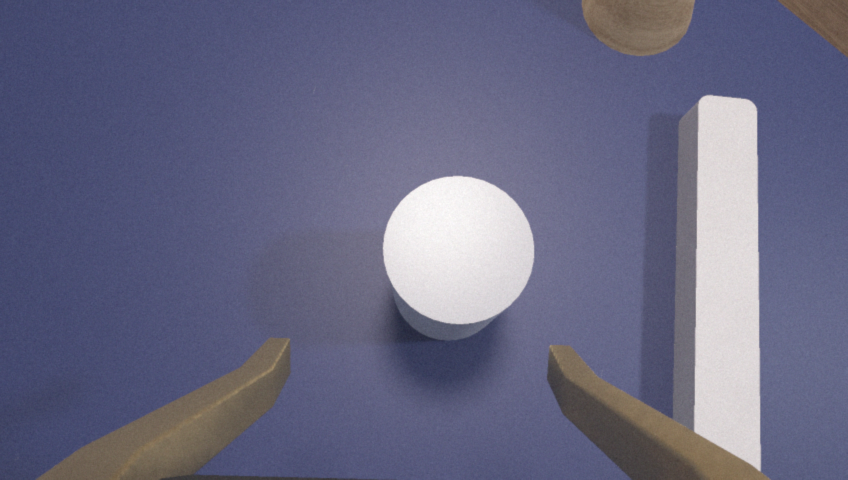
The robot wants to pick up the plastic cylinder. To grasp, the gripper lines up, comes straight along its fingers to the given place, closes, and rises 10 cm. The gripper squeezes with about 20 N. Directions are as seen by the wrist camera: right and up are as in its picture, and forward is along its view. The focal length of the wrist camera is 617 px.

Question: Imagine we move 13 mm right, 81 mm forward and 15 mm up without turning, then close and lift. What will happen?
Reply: It's held firmly, and lifts cleanly.
